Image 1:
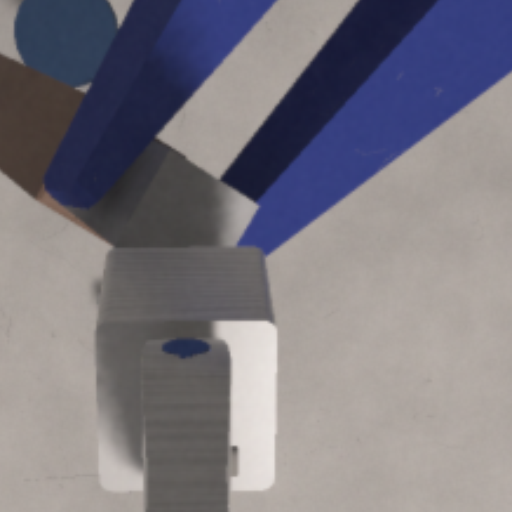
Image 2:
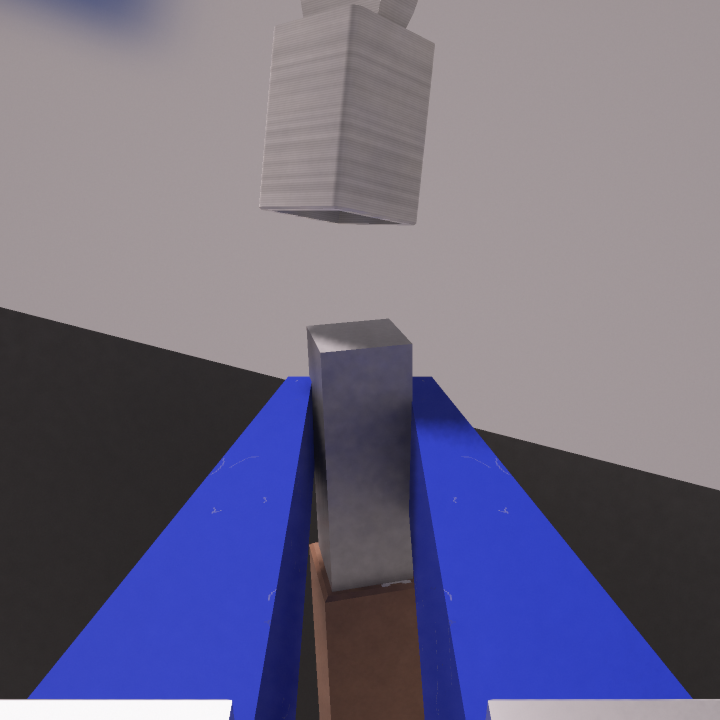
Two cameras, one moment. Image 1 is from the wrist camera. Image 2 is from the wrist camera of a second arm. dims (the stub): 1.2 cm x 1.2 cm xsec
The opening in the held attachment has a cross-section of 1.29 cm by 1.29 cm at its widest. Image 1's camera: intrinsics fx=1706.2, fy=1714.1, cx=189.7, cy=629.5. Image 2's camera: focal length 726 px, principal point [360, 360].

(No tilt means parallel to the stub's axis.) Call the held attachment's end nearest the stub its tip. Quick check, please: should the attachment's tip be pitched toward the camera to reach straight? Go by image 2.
No
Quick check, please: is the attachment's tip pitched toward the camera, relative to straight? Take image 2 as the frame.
Yes
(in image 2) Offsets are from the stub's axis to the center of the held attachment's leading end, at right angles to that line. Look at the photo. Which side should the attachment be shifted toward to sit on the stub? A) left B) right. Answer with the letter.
B
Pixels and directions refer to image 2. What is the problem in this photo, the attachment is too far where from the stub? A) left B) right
A
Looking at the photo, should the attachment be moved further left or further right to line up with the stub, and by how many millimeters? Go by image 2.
Further right, 2.1 mm
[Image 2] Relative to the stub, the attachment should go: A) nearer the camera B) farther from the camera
A
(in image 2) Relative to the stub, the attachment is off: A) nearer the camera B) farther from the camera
B
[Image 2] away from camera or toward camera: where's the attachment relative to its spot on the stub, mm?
away from camera, 8.2 mm
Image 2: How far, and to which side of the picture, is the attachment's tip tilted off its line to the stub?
8° to the left
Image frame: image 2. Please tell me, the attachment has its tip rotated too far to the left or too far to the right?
Too far to the left.
